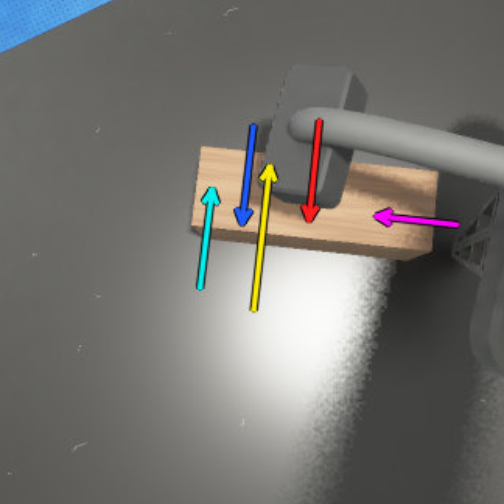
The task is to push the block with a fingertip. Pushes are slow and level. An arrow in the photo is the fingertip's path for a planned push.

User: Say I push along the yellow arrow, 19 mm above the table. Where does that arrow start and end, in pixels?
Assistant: From [253, 309] to [269, 166]

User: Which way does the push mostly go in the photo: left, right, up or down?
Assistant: up

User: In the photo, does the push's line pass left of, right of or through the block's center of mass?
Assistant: Left of it

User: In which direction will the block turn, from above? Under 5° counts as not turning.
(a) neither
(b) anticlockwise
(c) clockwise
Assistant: c
